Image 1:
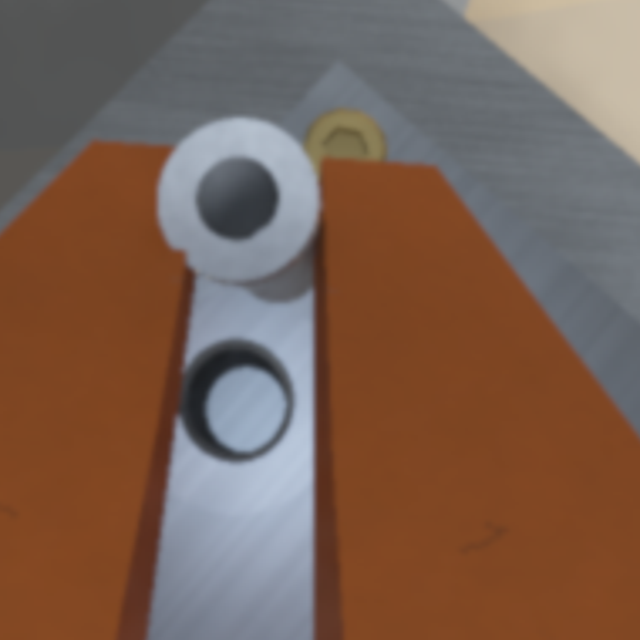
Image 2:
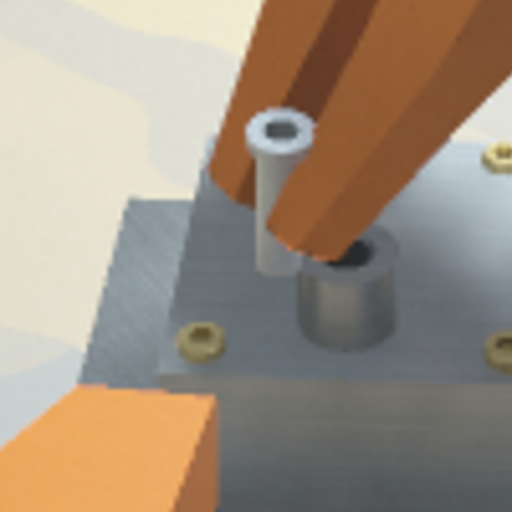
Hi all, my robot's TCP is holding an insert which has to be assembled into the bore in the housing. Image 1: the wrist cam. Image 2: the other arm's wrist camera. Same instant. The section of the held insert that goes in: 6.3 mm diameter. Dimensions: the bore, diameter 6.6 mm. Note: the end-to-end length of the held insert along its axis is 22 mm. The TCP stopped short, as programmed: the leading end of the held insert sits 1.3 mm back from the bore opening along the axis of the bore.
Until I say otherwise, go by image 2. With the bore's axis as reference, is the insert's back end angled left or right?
right

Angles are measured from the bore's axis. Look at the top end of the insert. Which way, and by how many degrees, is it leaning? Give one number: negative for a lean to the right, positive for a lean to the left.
-3°

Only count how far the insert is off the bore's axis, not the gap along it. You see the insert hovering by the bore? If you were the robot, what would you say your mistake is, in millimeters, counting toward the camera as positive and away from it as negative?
+3.2 mm

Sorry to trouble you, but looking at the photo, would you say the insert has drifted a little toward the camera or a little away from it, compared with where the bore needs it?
toward

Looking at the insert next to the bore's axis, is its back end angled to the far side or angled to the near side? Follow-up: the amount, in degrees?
4 degrees to the near side

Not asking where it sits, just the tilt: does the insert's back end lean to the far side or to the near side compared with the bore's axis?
near side
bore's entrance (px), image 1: (236, 399)
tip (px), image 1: (278, 256)
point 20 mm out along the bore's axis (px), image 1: (221, 386)
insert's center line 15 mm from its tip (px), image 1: (252, 219)
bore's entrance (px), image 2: (346, 250)
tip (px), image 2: (278, 260)
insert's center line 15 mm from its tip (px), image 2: (280, 174)
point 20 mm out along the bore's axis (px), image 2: (344, 127)
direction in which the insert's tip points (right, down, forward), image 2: [-0.07, 0.77, 0.64]
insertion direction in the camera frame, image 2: [-0.01, 0.81, 0.59]
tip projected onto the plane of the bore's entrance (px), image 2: (279, 268)
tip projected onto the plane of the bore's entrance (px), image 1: (278, 258)

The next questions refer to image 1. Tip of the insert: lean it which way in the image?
Left

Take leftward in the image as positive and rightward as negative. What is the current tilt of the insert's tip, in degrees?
-5°
